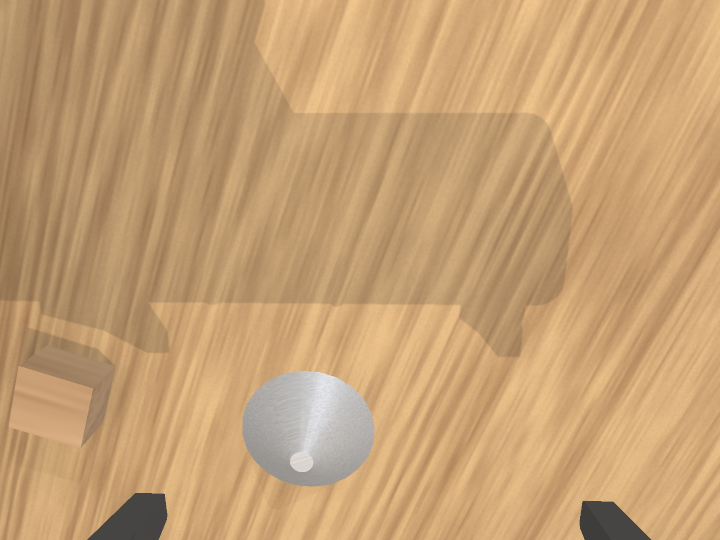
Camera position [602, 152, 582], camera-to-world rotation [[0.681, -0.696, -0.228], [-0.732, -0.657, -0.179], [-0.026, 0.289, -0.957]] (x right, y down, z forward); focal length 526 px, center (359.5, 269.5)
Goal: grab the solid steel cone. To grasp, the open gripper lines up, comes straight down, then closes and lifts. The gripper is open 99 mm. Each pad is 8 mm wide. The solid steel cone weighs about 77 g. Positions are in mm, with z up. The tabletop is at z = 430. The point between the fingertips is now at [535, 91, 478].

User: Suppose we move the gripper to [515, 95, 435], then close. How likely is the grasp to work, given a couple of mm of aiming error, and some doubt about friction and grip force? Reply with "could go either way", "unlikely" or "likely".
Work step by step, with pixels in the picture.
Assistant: Open fingertips: [168, 439] and [473, 444]
Their height above the table: 5 mm
Way in: clear.
The fingers overlap it by 11 mm from their tips.
They meet a corner or a slope.
That's too steep for friction to hold.
Answer: unlikely

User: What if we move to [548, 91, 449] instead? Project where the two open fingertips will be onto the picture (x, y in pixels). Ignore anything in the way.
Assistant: [230, 407] and [578, 412]

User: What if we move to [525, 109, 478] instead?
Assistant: [78, 486] and [493, 494]
